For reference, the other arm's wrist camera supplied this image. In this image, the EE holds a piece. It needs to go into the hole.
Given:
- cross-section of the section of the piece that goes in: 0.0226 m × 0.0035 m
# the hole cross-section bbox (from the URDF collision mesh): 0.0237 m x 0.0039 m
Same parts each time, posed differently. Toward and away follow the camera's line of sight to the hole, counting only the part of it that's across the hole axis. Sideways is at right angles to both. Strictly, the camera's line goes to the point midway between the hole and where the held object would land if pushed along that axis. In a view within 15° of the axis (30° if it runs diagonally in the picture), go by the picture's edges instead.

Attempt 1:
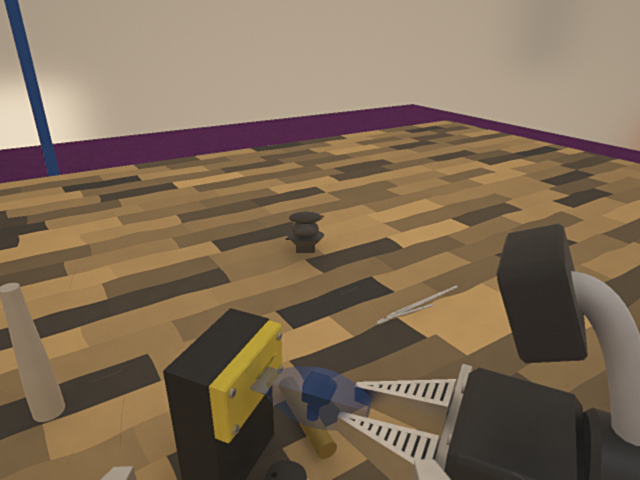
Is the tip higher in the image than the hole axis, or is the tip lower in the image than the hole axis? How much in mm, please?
7.1 mm lower

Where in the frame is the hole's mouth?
[266, 368]

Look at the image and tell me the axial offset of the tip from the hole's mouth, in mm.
4.1

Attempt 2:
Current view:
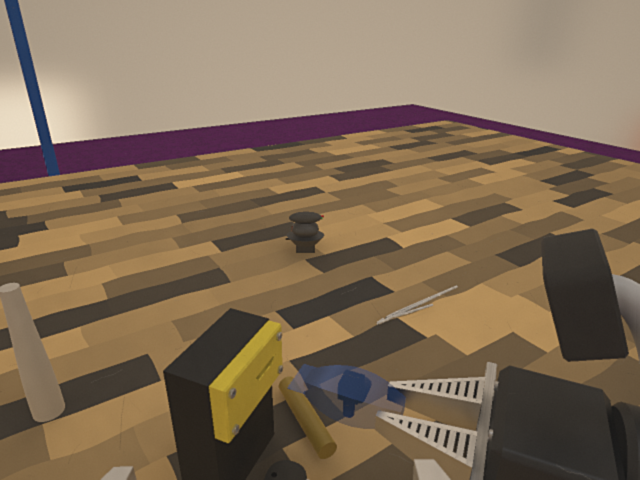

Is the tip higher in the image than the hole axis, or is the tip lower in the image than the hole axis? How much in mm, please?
0.0 mm

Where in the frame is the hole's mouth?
[266, 368]

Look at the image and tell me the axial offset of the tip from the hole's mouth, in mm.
19.7

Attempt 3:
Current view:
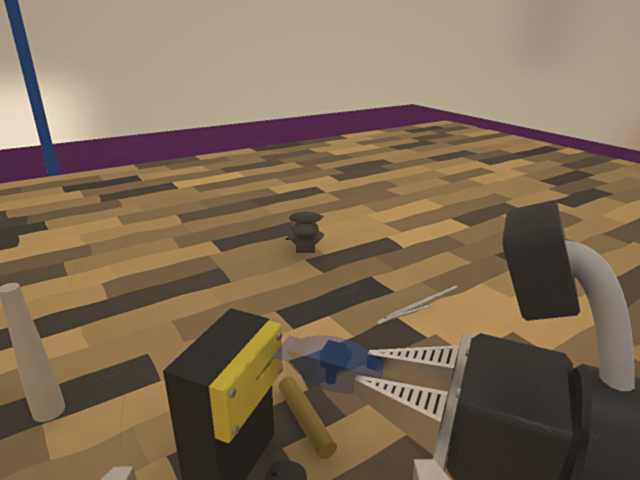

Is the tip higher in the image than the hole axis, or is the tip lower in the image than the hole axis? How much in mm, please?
14.3 mm higher

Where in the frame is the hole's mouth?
[266, 368]

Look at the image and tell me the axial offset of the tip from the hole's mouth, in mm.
2.7

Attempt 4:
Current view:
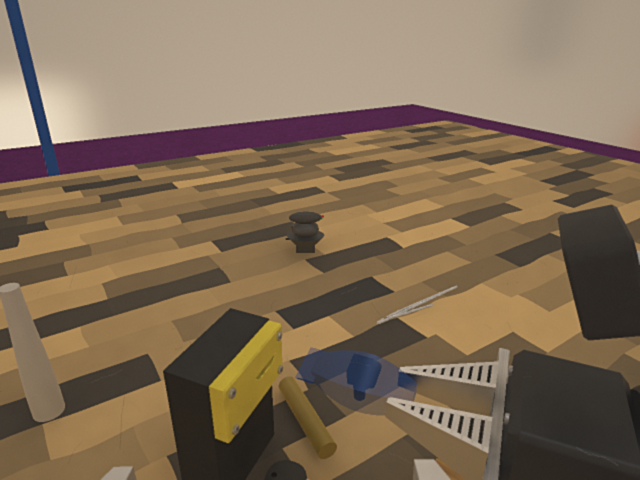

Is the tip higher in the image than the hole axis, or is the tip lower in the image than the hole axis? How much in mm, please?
8.7 mm higher

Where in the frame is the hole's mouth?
[266, 368]

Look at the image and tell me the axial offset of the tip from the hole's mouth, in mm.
24.7

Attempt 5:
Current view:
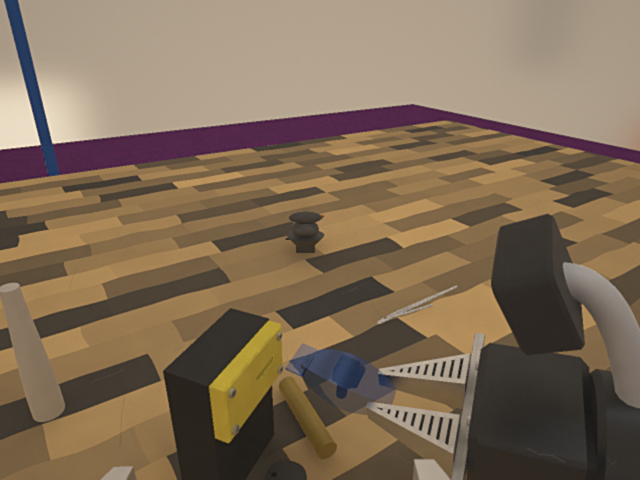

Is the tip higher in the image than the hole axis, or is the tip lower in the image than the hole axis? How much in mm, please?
11.0 mm higher

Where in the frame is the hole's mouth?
[266, 368]

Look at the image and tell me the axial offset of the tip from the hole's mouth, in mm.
12.2

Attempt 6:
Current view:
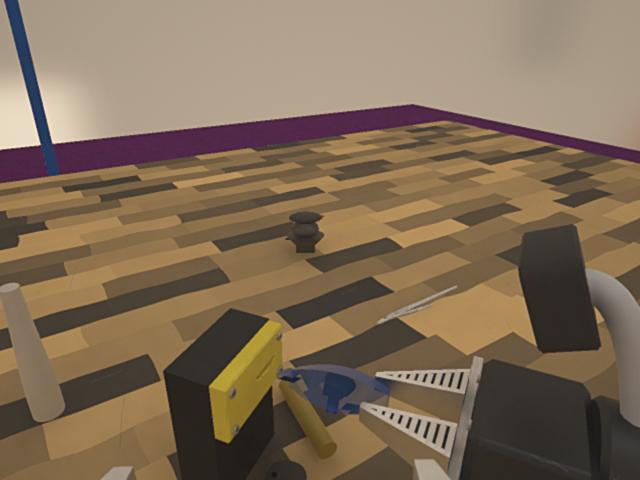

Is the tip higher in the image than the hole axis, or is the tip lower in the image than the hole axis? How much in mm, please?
0.1 mm higher

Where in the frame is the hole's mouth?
[266, 368]

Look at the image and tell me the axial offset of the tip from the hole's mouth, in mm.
10.6

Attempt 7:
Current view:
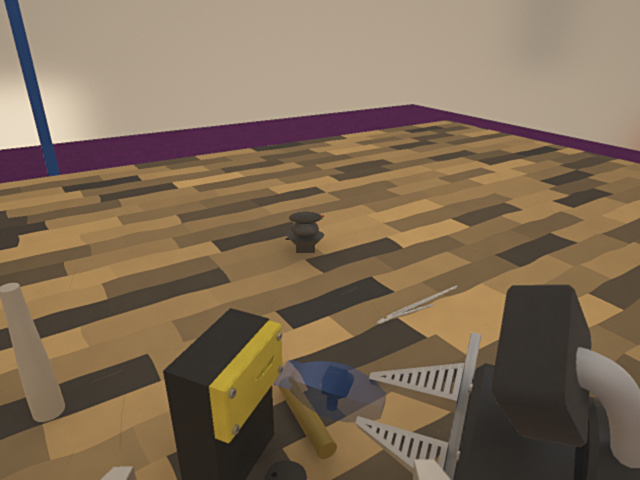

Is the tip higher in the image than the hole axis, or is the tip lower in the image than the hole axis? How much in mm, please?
0.1 mm lower

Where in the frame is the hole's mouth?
[266, 368]

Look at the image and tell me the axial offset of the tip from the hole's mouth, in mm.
7.8

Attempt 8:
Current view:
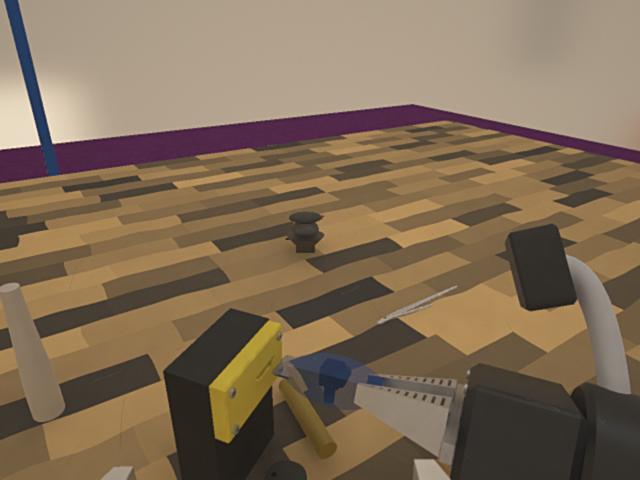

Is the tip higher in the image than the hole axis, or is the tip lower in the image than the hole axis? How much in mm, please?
3.7 mm higher

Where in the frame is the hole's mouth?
[266, 368]

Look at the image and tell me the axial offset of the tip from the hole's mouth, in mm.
5.4
